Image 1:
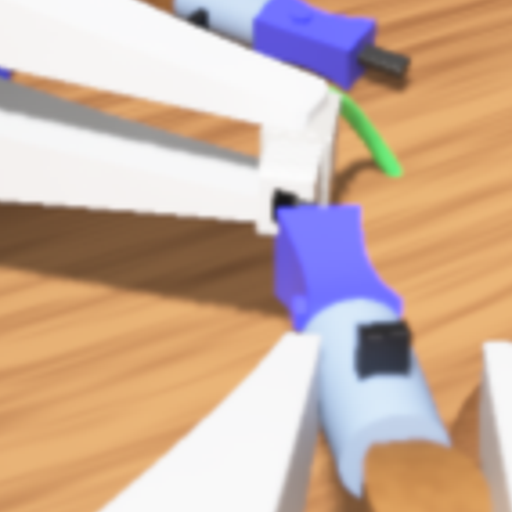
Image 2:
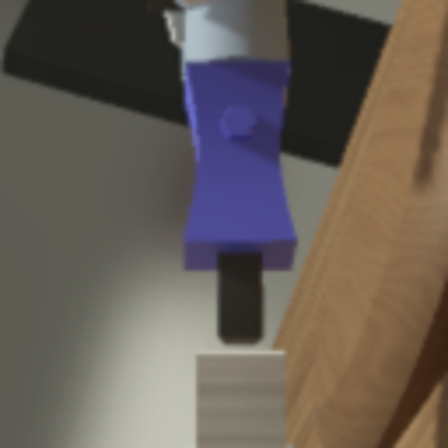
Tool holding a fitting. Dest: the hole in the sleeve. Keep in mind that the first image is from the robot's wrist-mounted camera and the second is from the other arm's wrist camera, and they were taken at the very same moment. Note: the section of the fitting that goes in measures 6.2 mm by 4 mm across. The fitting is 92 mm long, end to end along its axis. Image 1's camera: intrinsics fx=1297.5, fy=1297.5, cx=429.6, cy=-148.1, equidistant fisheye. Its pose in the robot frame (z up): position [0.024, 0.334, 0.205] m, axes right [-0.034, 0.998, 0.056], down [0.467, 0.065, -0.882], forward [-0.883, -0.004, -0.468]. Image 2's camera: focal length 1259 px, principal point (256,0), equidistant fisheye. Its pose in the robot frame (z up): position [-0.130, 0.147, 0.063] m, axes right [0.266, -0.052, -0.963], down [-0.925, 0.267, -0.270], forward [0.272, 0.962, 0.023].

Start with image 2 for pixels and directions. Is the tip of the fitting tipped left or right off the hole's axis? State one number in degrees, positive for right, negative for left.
1
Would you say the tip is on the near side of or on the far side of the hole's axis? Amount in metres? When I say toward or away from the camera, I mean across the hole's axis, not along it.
Far side, 0.003 m
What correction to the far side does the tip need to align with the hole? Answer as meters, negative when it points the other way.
-0.003
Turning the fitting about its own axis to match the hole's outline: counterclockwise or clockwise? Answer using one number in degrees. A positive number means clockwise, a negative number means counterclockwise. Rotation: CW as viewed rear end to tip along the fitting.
1
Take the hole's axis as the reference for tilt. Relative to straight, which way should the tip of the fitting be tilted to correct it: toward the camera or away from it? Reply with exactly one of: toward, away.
away
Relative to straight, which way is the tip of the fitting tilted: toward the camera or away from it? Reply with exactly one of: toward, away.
toward
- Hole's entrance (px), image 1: (285,206)
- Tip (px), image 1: (303,213)
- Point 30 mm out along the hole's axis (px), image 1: (260,303)
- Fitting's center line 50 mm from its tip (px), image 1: (369,392)
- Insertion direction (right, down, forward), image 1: [0.02, -0.21, 0.98]
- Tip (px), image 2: (240,341)
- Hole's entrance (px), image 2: (240,350)
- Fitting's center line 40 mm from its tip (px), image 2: (236,77)
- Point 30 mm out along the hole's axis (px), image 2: (239,127)
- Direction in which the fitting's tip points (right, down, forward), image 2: [0.02, 0.85, -0.52]
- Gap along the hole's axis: 0.001 m
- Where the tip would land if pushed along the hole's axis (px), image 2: (240,350)
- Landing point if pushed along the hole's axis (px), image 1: (304,209)
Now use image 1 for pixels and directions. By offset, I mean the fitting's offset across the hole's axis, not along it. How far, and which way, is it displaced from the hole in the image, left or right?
3 mm right
